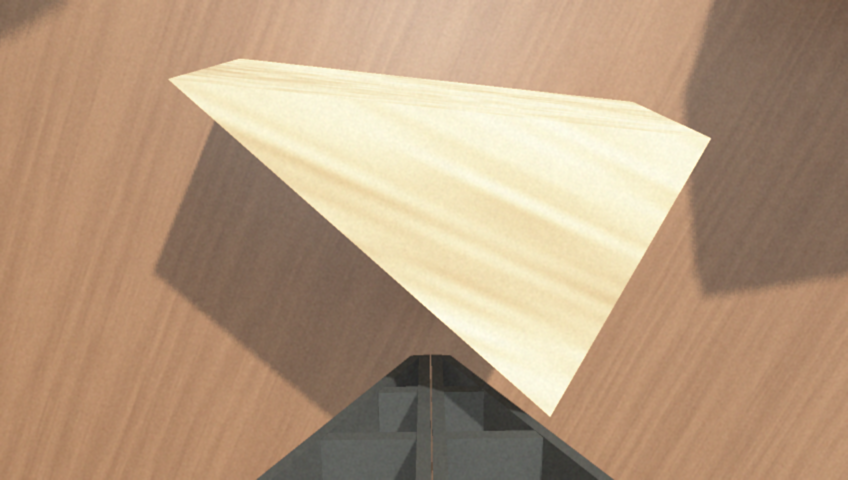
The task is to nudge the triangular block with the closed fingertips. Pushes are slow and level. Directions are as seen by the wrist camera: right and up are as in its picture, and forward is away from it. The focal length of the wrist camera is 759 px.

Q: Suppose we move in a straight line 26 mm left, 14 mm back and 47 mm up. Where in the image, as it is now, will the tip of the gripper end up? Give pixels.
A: (262, 76)

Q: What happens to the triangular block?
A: It slides, and turns clockwise by about 10° (seen from above).

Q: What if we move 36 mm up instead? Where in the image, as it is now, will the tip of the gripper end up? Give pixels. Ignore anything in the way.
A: (433, 156)

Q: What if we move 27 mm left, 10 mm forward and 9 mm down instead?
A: (281, 407)

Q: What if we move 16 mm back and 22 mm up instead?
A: (431, 239)
